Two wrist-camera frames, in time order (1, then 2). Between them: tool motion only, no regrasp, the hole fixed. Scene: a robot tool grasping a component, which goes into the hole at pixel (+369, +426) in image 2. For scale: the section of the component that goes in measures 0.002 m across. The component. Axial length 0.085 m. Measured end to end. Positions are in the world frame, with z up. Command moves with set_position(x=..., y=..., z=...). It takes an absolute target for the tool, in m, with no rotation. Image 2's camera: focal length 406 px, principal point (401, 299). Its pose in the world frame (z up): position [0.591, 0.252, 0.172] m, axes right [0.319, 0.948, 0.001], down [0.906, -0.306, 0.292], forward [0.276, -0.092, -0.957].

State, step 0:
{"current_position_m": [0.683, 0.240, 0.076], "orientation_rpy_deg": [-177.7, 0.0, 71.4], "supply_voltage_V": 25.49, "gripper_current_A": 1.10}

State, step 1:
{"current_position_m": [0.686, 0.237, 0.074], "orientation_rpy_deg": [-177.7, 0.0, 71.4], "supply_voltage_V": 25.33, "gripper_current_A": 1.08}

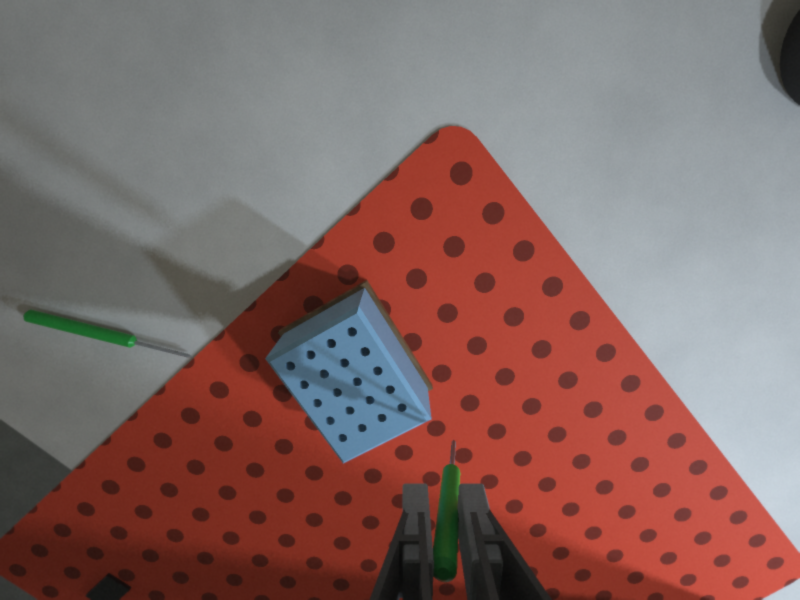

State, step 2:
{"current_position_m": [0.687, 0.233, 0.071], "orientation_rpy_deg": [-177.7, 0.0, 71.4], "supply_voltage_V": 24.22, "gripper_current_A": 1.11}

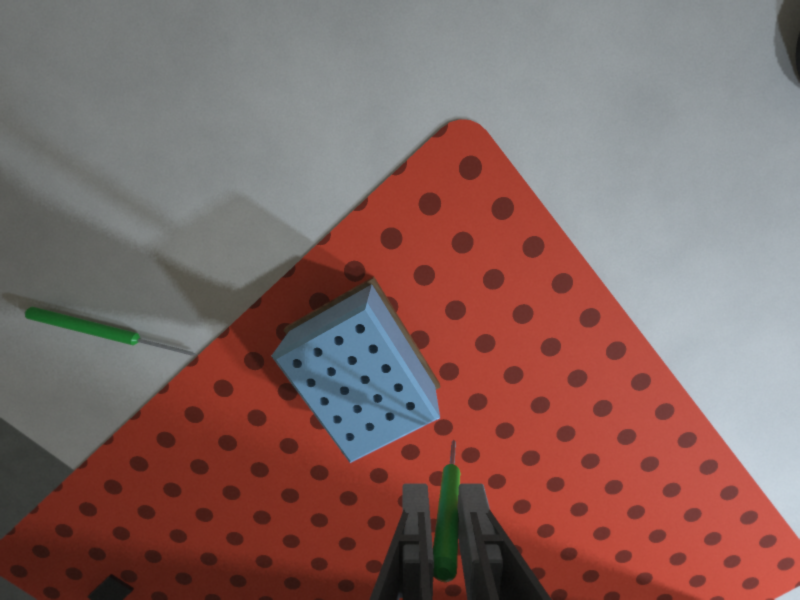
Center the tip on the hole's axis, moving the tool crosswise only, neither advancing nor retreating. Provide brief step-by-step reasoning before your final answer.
Now at [0.687, 0.233, 0.071]
Move by [-0.016, -0.035, 0.000]
x: 0.687 - 0.016 = 0.671
y: 0.233 - 0.035 = 0.198
z: 0.071 + 0.000 = 0.071
Final answer: set_position(x=0.671, y=0.198, z=0.071)

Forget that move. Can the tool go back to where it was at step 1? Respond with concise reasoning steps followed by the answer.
Now at [0.687, 0.233, 0.071]
Move by [-0.001, 0.004, 0.003]
x: 0.687 - 0.001 = 0.686
y: 0.233 + 0.004 = 0.237
z: 0.071 + 0.003 = 0.074
Final answer: set_position(x=0.686, y=0.237, z=0.074)

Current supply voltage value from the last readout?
24.22 V
